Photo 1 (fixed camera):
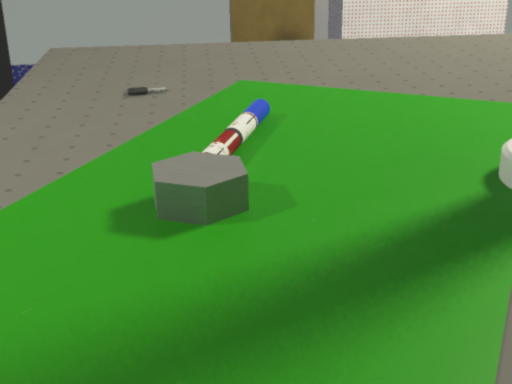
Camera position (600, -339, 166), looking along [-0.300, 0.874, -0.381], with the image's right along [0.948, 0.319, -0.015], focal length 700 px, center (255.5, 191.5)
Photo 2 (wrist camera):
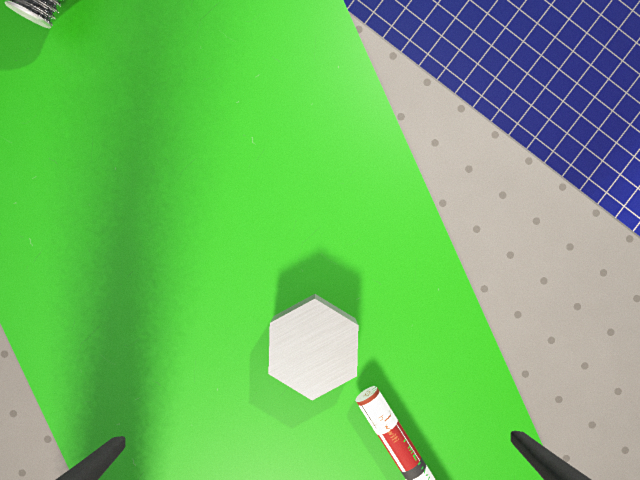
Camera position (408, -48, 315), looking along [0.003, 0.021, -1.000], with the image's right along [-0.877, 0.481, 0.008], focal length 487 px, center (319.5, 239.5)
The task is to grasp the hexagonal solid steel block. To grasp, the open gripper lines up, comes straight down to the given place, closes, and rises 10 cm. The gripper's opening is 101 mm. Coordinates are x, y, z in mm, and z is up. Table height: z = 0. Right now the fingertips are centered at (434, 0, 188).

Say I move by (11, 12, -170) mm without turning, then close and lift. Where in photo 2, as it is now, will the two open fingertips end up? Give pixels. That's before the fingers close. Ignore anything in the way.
(229, 347) and (394, 345)

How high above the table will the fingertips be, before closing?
18 mm

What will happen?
It's held firmly, and lifts cleanly.
